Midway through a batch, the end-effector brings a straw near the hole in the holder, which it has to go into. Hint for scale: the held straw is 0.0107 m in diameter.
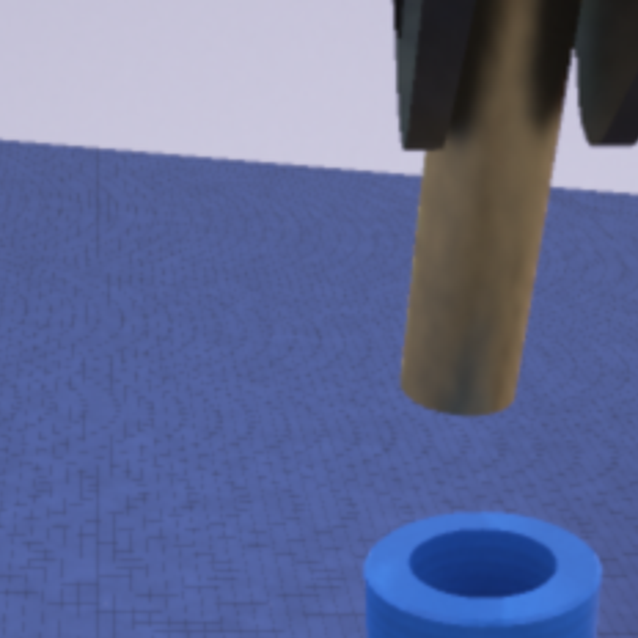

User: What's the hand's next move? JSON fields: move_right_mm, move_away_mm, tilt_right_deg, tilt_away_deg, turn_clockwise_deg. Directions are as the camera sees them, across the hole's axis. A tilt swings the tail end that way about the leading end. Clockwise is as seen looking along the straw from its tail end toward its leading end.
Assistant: {"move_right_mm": 2.6, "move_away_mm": -12.7, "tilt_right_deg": -7, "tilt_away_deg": 6, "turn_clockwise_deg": 0}
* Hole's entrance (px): x=482, y=562
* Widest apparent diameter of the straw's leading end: 115 px
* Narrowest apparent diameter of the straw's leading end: 53 px
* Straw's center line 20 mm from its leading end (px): x=488, y=166
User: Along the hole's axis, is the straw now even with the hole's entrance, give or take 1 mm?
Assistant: No
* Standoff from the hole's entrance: 11.2 mm
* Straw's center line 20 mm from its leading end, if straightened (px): x=461, y=157
